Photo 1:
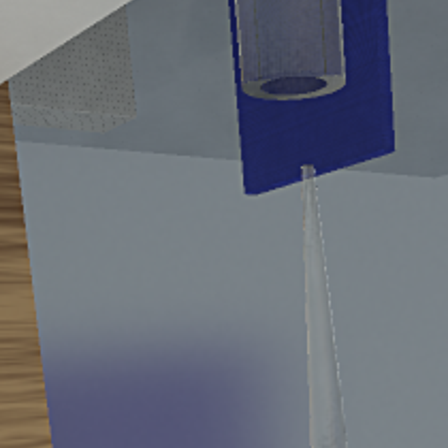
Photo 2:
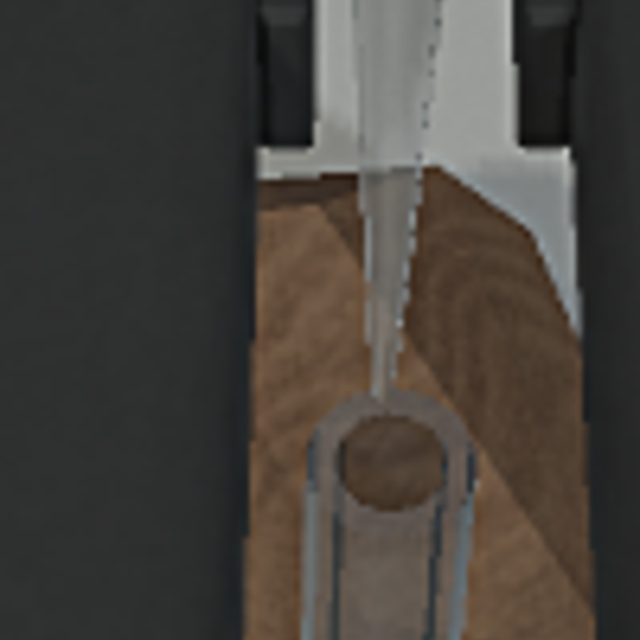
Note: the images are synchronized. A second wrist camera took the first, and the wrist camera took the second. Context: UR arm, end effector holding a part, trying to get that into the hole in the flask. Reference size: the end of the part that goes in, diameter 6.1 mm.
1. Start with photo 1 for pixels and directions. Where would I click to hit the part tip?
[307, 166]
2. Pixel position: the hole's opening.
[293, 85]
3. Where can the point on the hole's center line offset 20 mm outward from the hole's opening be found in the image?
[309, 298]
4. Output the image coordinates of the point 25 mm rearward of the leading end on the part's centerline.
[327, 423]
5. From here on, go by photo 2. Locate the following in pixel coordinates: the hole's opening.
[391, 462]
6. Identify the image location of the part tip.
[382, 392]
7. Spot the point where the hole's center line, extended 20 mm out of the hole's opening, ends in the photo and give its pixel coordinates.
[402, 264]
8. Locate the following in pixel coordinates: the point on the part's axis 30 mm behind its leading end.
[395, 65]
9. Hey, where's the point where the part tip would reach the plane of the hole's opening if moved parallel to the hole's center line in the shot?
[378, 462]
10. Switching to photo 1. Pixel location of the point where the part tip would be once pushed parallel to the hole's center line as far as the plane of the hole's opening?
[301, 85]
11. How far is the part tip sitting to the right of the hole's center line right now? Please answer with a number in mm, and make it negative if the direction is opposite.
1
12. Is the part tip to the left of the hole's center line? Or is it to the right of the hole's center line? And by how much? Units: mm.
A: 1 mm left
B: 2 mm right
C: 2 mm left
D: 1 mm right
D
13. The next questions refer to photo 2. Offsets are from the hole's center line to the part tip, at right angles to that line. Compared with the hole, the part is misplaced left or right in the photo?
Left
